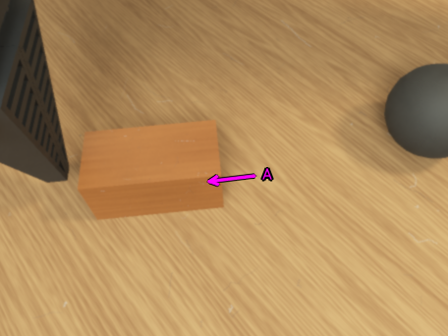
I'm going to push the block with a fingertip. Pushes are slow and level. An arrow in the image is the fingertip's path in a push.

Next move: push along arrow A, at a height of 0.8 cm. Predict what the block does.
It slides along with almost no turn.
